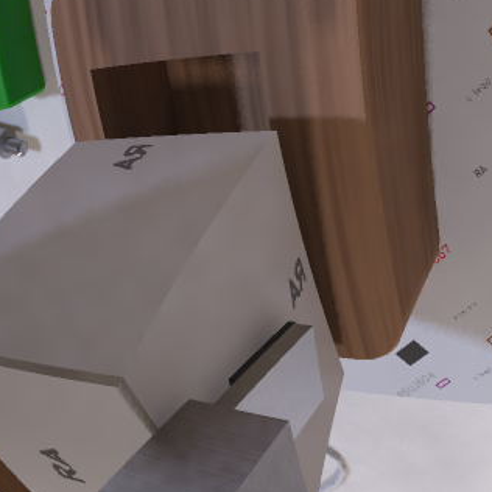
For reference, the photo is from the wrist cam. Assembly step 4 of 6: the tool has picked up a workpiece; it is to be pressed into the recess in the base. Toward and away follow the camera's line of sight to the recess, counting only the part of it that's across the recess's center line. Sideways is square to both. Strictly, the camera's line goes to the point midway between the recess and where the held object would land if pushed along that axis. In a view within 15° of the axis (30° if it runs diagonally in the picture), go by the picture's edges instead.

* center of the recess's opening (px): x=194, y=200
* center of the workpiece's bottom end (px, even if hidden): x=210, y=265
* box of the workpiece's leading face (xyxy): [82, 132, 340, 367]
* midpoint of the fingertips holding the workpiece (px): x=183, y=336
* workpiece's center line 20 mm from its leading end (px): x=169, y=343
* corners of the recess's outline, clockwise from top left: x=90, y=69, x=259, y=51, x=317, y=327, x=159, y=307
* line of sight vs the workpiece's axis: 49°
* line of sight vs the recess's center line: 47°
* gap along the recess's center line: 8 mm
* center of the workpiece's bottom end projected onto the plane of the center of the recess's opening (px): x=230, y=243
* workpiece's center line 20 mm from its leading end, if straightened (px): x=153, y=331
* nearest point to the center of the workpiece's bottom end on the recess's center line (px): x=171, y=220

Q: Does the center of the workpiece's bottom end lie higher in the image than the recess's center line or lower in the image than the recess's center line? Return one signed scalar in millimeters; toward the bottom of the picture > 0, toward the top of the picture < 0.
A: 11

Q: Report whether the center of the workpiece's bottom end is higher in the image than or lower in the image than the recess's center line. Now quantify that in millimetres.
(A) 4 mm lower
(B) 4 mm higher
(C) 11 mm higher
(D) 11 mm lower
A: D

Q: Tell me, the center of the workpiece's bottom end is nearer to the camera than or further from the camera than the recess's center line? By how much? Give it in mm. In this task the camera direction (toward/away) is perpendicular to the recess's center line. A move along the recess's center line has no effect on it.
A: 0 mm

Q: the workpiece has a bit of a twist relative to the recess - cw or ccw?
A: cw

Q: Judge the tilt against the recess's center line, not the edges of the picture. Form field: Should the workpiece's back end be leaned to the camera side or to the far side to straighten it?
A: The back end should be leaned 2° to the far side.

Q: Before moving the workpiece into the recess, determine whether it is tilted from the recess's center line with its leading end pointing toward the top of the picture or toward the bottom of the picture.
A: up

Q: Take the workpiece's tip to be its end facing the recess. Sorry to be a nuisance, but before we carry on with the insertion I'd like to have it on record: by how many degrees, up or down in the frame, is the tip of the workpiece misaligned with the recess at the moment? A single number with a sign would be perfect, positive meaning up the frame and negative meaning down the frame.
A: +9°
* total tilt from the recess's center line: 10°
